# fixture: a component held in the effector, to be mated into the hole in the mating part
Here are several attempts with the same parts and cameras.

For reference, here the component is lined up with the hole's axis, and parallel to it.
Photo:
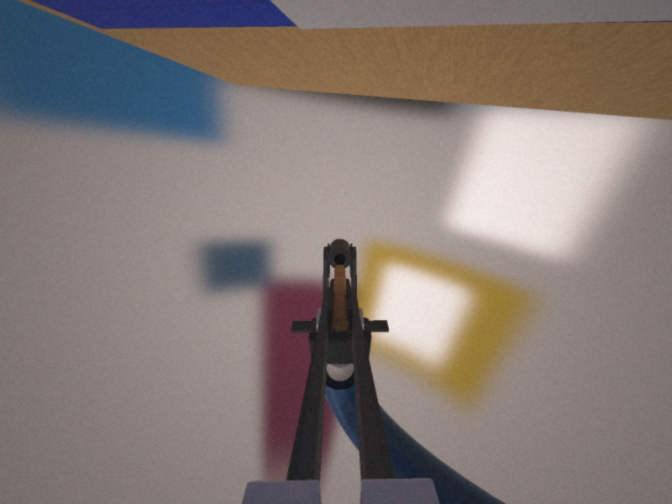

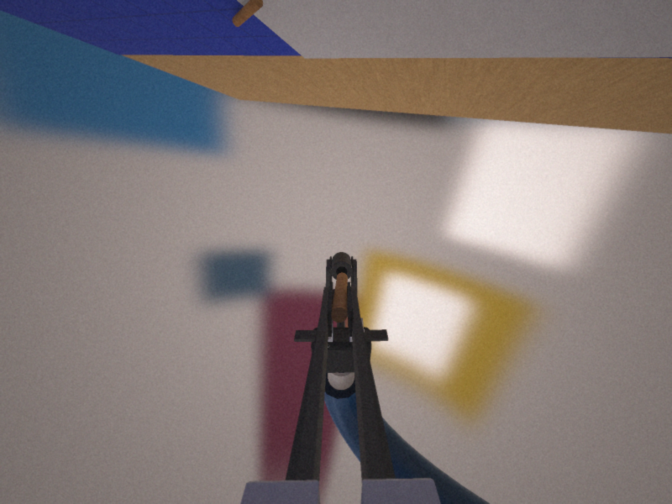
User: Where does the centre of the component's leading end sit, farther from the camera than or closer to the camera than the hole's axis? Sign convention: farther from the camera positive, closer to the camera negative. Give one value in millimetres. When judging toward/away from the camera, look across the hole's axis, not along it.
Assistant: -8.6

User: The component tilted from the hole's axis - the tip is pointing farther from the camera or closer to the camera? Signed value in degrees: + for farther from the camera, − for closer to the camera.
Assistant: 9

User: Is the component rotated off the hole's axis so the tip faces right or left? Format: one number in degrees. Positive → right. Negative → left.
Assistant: 2
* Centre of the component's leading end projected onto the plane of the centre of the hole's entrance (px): [341, 263]
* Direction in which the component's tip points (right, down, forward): [0.02, -0.18, 0.98]
